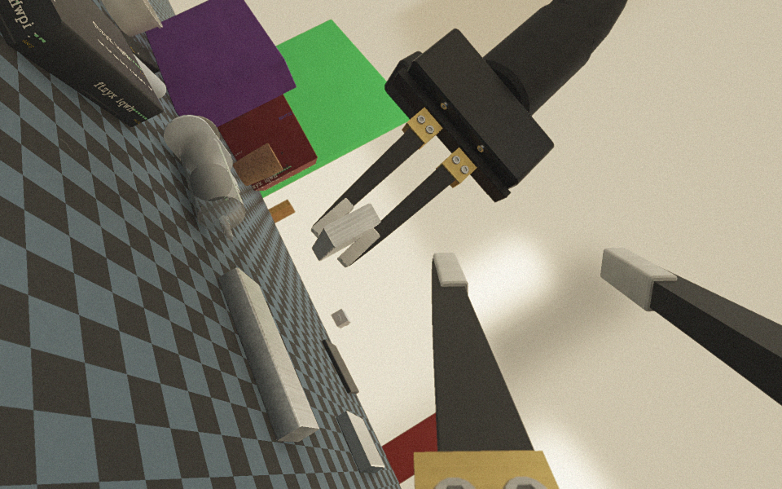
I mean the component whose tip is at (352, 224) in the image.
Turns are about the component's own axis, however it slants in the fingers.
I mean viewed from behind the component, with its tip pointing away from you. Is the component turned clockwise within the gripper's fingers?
No
